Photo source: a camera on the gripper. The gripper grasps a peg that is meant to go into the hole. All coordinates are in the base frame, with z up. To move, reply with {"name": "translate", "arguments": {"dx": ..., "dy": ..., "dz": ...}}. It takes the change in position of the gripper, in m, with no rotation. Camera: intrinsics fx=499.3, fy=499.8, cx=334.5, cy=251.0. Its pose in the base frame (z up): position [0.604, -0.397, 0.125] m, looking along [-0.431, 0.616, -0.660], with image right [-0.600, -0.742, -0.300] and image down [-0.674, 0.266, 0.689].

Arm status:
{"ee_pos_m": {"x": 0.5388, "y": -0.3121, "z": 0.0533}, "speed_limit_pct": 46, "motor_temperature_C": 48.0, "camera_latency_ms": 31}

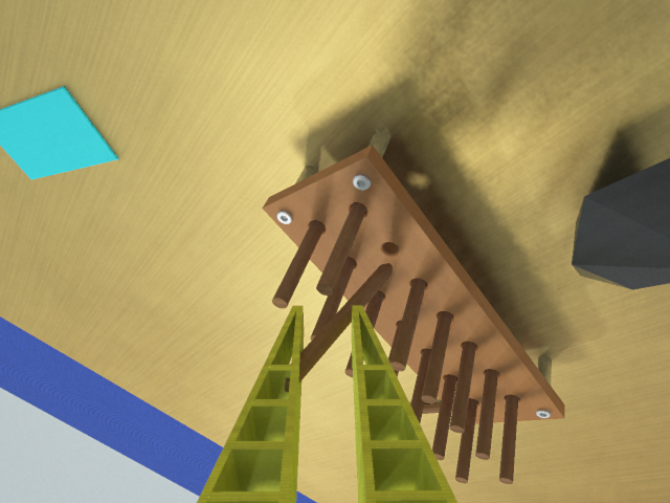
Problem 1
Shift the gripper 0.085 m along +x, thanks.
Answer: {"name": "translate", "arguments": {"dx": 0.0850, "dy": 0.0000, "dz": 0.0000}}
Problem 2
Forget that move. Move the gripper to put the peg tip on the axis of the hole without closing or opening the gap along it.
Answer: {"name": "translate", "arguments": {"dx": 0.0025, "dy": -0.0007, "dz": 0.0000}}
